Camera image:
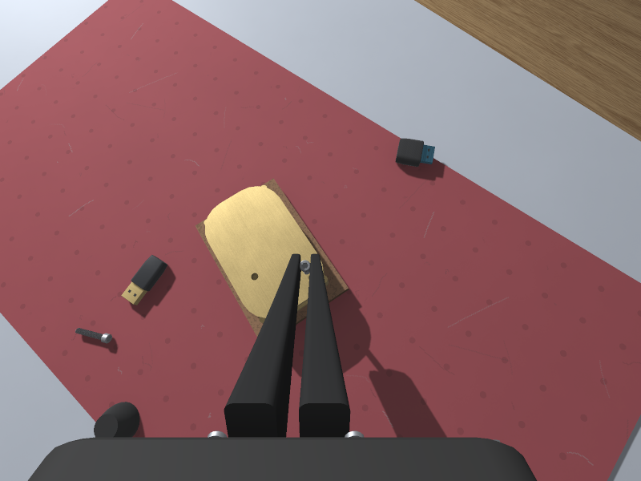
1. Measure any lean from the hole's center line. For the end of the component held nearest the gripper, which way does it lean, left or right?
right
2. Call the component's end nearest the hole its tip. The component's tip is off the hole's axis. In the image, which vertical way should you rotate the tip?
Down
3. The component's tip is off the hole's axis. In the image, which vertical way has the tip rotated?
Up
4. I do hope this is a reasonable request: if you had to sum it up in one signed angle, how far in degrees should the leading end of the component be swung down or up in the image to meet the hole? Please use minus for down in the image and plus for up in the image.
-5°
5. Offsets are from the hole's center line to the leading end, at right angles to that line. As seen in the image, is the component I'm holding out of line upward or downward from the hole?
upward
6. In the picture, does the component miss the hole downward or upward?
It misses upward in the picture.
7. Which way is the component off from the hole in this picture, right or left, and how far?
Right, 33.5 mm
